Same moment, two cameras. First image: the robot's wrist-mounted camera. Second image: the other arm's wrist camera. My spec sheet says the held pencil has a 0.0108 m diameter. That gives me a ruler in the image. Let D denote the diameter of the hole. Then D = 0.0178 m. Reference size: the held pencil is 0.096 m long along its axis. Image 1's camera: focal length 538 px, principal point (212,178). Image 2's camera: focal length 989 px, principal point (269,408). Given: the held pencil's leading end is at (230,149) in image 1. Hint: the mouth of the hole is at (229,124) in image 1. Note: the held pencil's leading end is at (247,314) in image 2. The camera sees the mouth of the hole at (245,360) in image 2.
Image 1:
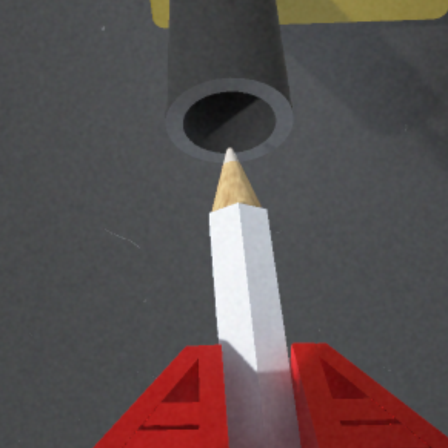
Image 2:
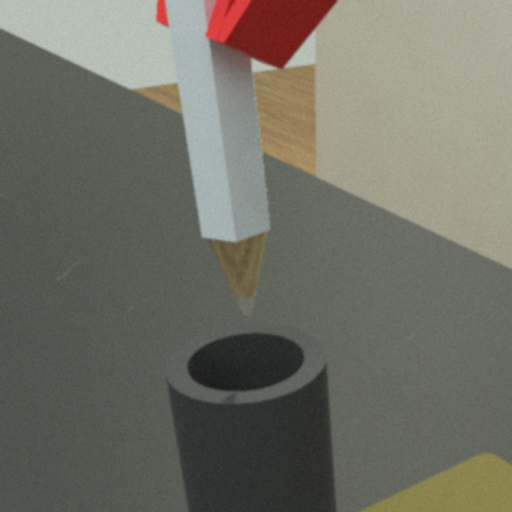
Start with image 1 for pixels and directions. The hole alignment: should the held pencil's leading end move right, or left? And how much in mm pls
right, 0.2 mm
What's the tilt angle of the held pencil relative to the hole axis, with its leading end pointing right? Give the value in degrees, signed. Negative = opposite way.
-2
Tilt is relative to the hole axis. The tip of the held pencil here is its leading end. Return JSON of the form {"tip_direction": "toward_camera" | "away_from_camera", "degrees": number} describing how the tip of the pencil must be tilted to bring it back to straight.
{"tip_direction": "away_from_camera", "degrees": 3}
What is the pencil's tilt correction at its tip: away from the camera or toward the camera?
The tip needs 3° away from the camera.
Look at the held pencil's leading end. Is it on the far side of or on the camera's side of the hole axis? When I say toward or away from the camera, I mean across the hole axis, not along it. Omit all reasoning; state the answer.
camera's side
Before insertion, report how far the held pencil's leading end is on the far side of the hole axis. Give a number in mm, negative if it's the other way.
-1.4
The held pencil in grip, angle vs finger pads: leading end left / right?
left
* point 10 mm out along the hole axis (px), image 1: (231,166)
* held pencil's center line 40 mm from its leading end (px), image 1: (255,378)
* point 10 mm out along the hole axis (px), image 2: (238,301)
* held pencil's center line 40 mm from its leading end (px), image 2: (210,35)
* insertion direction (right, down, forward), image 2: [0.09, 0.85, 0.53]
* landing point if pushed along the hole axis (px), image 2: (252,357)
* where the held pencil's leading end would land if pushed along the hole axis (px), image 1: (228,119)
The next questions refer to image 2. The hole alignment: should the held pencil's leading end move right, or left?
left
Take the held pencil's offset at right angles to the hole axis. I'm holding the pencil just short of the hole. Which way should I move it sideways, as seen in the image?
Left.
